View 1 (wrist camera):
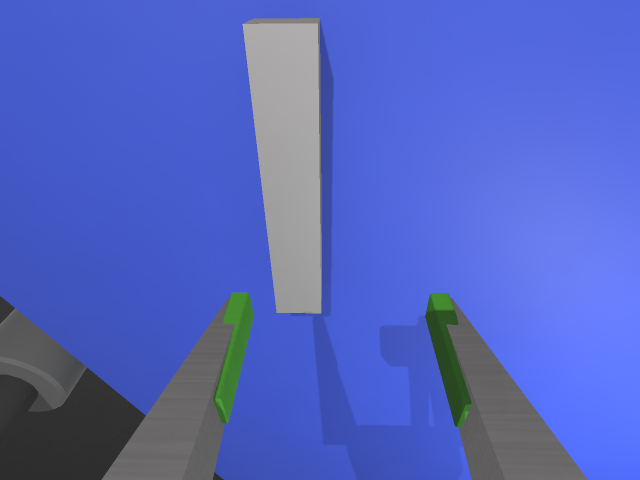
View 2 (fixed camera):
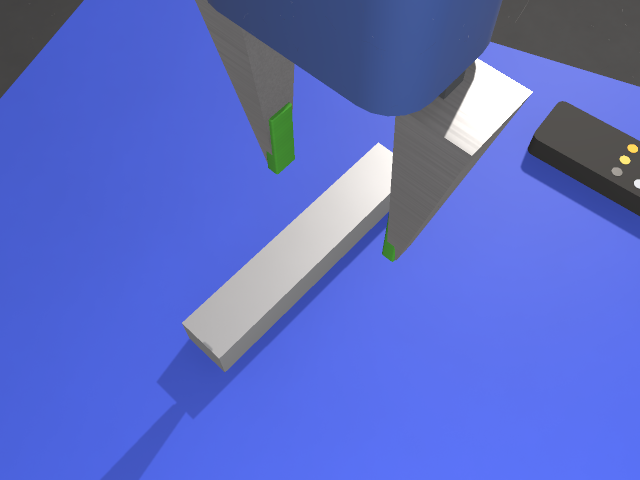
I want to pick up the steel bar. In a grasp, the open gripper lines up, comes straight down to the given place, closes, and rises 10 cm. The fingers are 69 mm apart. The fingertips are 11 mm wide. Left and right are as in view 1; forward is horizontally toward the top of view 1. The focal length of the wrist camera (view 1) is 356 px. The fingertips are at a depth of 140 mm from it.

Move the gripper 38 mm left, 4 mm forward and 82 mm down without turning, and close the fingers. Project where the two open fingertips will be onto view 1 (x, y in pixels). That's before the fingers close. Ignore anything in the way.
(212, 194) and (331, 193)

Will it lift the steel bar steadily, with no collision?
Yes

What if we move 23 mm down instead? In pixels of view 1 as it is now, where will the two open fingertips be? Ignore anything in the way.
(261, 266) and (416, 266)

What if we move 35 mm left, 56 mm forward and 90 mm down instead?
(203, 96) and (338, 93)
